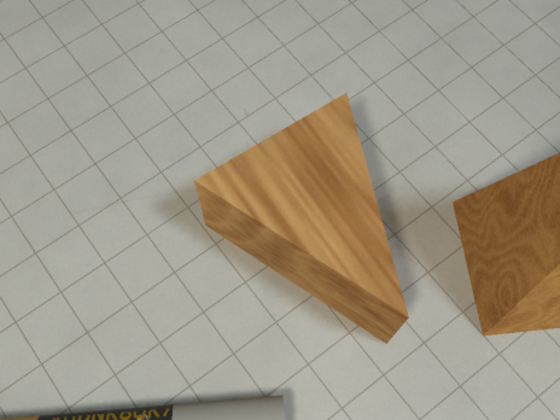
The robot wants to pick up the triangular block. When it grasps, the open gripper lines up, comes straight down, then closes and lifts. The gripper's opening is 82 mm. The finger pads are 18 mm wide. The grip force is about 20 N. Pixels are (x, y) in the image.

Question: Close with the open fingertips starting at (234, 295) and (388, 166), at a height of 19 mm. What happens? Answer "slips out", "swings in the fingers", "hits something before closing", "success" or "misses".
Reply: success
